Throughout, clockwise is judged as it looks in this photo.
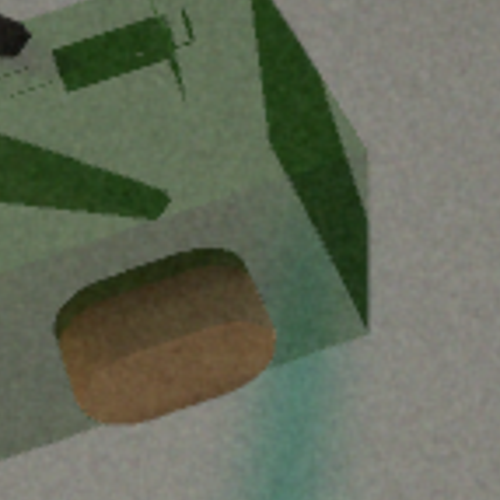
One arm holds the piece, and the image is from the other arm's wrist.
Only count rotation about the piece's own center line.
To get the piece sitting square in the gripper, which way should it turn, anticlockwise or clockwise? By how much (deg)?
Anticlockwise, 18°
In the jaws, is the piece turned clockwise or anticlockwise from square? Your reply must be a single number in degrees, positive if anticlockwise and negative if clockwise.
-18
